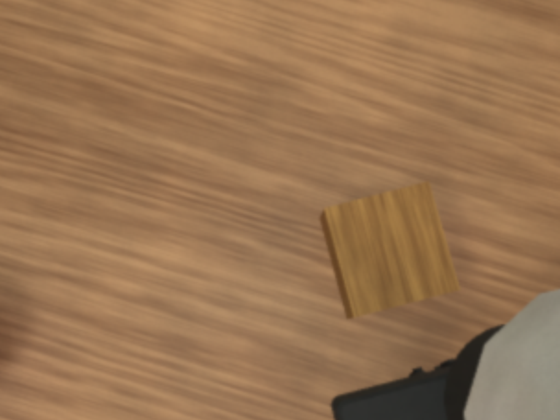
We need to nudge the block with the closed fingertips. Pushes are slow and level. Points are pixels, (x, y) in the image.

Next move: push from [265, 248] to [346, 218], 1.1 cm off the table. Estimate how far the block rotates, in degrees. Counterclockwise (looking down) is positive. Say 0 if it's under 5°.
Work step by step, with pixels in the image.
In the image, it goes mostly right.
The center of mass is at [386, 252].
The push's line passes above the center of mass.
Pushing right, above the center of mass, turns it clockwise.
Answer: -29
